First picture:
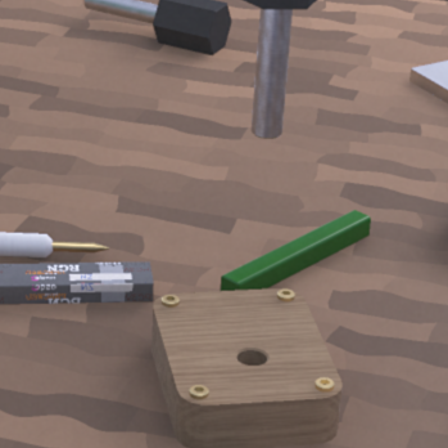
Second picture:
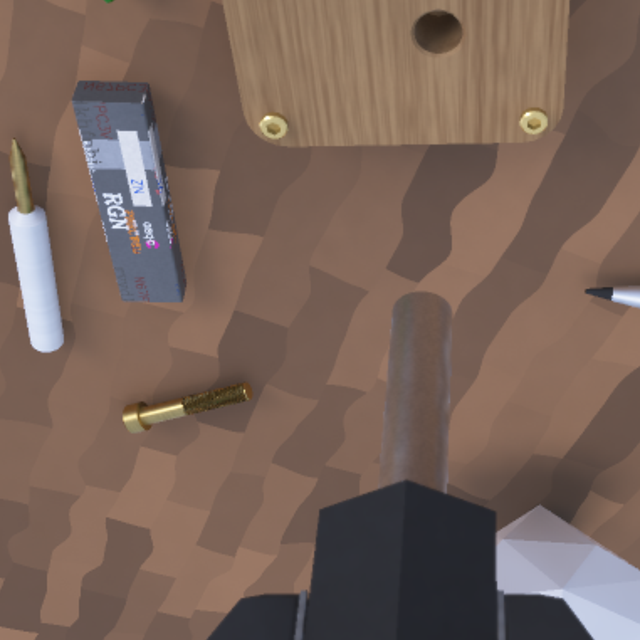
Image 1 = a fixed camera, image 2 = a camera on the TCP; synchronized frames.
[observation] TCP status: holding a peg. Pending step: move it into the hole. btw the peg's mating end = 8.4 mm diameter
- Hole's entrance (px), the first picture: [252, 356]
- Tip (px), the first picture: [266, 133]
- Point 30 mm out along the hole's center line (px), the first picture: [258, 264]
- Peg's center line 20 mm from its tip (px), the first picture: [272, 63]
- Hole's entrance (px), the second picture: [438, 34]
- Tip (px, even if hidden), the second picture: [422, 309]
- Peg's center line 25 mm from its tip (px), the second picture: [414, 450]
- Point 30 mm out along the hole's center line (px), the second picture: [437, 137]
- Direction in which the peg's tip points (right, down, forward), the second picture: [0.02, -0.74, 0.67]
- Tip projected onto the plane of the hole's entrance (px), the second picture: [428, 34]
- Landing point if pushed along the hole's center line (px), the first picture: [250, 353]
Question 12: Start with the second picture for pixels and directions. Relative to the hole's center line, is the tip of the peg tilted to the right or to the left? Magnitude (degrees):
1° right
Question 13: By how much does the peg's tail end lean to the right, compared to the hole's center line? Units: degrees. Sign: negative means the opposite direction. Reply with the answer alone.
-1
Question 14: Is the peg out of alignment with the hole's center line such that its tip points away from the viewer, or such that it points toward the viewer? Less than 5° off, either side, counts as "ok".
ok
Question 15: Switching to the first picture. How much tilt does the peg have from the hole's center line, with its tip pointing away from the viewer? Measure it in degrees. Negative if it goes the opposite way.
-1
